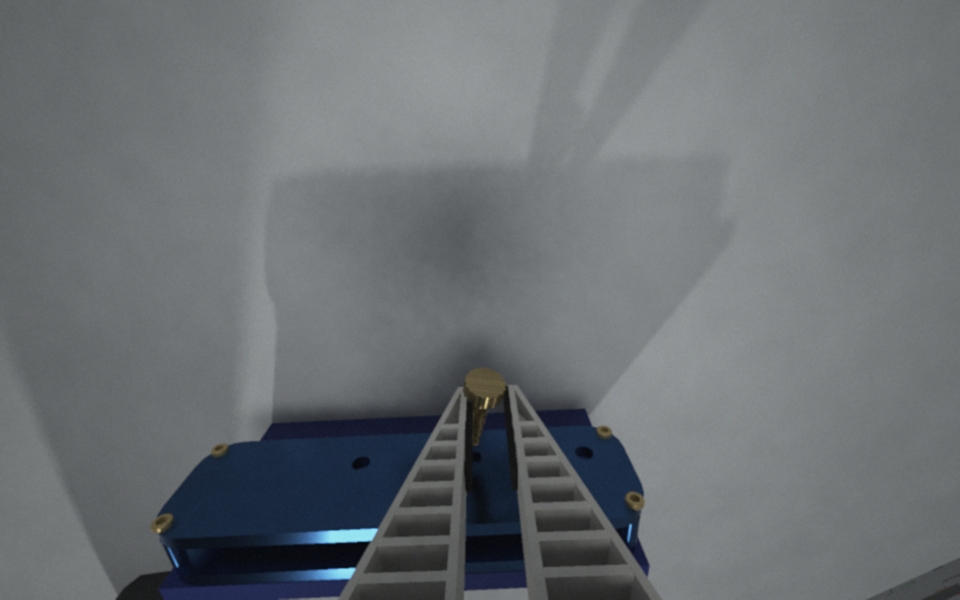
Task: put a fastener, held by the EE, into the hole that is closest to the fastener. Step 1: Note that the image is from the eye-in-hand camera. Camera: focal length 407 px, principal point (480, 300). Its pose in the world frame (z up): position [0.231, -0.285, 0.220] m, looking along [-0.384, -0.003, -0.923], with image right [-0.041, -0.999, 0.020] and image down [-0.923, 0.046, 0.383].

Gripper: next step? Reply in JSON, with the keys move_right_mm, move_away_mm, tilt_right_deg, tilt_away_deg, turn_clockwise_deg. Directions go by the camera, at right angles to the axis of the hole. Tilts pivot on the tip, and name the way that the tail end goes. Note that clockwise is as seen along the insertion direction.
{"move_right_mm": -0.1, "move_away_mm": 0.7, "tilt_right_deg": -11, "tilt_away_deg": 13, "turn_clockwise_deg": 0}
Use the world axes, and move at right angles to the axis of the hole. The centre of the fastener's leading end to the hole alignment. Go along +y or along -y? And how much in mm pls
0 mm
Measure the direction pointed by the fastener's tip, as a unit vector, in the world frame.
[-0.96, 0.19, -0.22]
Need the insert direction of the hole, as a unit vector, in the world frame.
[-1.00, 0.00, 0.00]
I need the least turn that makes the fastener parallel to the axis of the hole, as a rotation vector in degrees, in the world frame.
[0, 13, 11]
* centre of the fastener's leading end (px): (471, 440)
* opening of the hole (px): (472, 457)
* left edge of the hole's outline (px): (463, 458)
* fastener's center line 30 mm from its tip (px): (484, 386)
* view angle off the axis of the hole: 46°
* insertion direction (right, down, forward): [0.04, 0.92, 0.38]
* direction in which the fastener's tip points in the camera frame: [-0.16, 0.81, 0.57]
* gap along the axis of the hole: 10 mm
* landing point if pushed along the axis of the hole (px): (473, 459)
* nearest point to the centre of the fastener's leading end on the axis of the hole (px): (471, 438)
